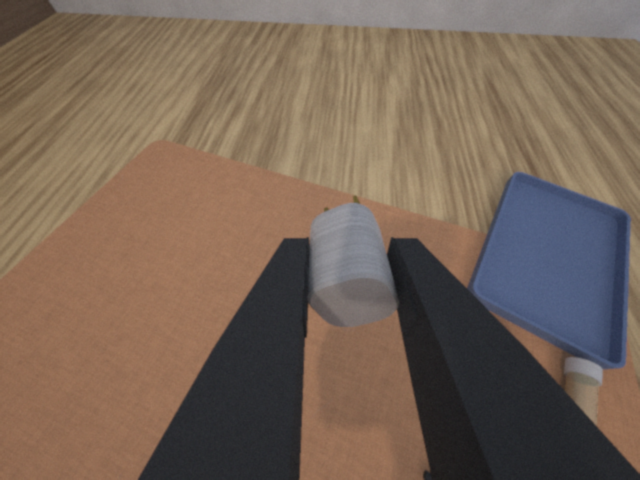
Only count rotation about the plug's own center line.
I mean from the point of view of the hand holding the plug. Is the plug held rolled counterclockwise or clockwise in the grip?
Counterclockwise

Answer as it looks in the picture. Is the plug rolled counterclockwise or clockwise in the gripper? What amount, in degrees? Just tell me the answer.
27.1 degrees counterclockwise
